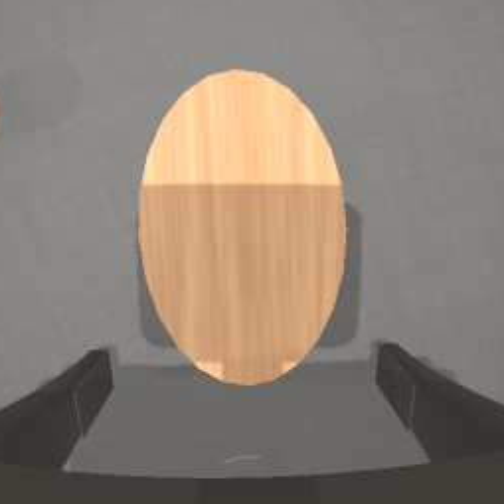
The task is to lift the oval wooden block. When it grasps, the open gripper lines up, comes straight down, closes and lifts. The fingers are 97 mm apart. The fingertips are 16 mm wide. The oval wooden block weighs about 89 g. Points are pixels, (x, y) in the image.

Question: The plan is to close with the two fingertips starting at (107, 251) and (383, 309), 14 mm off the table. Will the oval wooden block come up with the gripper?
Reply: Yes
